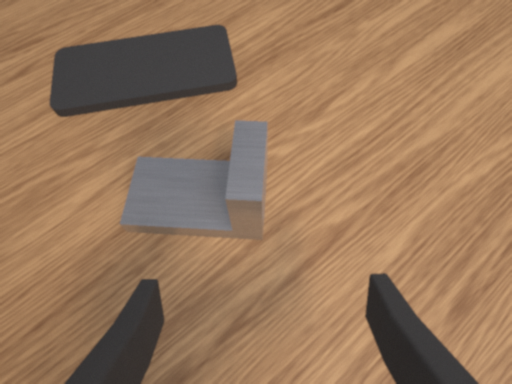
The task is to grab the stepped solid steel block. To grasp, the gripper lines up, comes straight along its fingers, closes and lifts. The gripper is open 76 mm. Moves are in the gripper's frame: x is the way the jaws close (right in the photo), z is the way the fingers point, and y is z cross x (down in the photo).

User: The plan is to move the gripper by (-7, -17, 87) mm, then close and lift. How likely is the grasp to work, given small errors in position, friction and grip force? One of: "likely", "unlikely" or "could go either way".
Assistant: likely

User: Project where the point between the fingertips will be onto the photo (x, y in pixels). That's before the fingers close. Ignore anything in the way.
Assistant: (247, 175)
